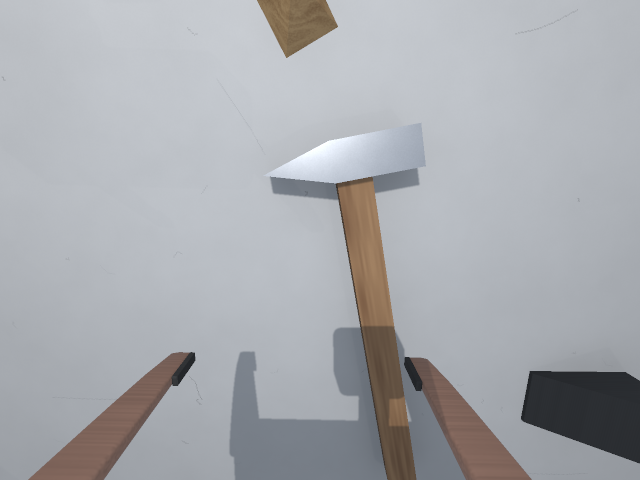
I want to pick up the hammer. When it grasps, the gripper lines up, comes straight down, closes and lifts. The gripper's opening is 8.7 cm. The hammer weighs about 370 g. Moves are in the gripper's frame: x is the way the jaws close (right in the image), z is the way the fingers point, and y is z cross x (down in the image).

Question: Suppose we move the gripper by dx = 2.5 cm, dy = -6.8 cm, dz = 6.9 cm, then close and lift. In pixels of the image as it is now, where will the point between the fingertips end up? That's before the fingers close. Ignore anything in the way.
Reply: (350, 189)

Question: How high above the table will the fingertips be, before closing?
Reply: 1.4 cm

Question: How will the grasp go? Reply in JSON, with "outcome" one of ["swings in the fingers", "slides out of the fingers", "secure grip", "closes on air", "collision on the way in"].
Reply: {"outcome": "secure grip"}

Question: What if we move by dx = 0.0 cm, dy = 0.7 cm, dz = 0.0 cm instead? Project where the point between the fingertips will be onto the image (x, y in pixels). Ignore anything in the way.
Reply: (299, 374)

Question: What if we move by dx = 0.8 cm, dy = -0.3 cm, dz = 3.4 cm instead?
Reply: (320, 314)

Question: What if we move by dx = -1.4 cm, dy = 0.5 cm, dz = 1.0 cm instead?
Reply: (270, 353)

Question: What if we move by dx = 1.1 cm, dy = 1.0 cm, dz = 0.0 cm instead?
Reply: (325, 380)
